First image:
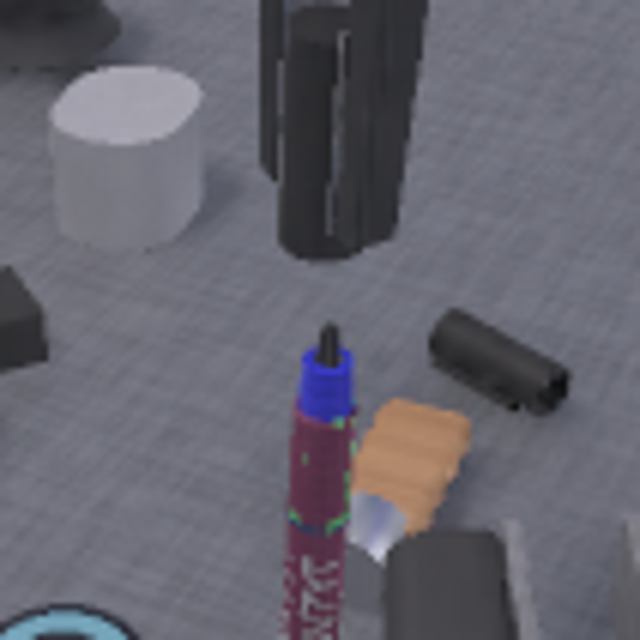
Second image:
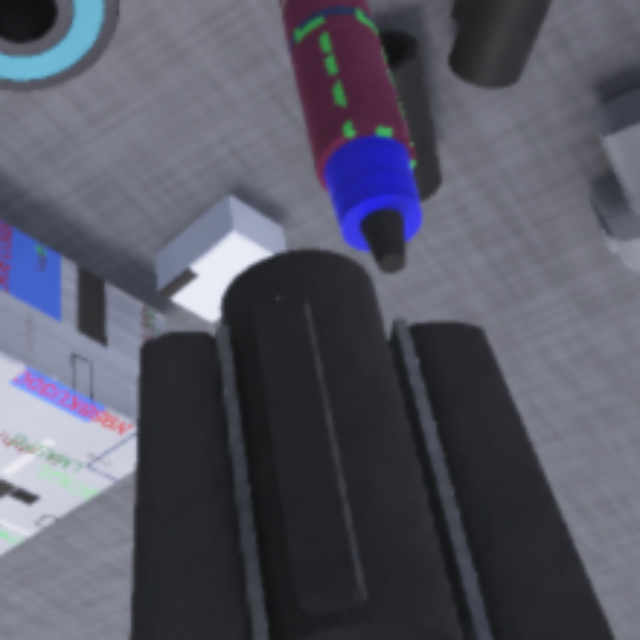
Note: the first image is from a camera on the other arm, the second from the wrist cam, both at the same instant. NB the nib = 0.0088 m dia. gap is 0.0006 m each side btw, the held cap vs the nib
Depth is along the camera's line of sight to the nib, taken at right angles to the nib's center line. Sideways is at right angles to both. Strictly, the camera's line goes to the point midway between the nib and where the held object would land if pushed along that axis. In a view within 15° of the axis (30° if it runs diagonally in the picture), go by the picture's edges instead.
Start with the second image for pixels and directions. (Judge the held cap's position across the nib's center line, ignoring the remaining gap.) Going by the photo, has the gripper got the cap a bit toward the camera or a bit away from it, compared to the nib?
A bit toward the camera, 7.2 mm.

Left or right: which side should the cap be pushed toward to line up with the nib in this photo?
right

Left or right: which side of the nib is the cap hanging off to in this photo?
left
